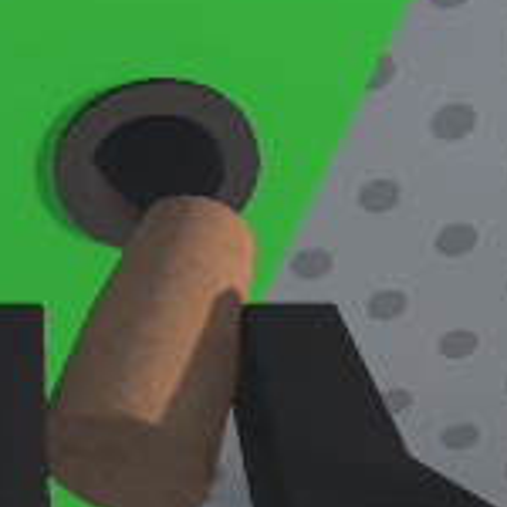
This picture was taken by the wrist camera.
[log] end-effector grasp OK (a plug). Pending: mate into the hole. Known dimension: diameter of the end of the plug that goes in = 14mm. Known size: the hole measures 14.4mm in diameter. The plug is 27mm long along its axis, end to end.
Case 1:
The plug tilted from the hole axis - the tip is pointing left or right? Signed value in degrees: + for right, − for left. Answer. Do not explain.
21
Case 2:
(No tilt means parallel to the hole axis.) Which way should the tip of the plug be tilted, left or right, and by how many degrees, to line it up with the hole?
Left, 21 degrees
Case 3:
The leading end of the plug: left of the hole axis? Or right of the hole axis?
right
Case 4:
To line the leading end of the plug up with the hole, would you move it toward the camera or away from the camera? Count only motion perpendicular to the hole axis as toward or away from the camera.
away
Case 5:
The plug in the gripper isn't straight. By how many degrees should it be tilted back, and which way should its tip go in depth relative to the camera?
5°, tip away from the camera
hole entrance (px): (156, 172)
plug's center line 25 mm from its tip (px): (125, 451)
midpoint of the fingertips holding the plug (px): (138, 352)
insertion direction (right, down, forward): [0.00, -0.58, 0.81]
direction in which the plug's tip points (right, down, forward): [0.33, -0.67, 0.66]
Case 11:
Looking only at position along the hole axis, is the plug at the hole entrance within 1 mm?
no
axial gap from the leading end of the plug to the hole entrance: 15.6 mm
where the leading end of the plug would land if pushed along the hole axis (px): (179, 145)
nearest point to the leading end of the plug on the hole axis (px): (172, 265)
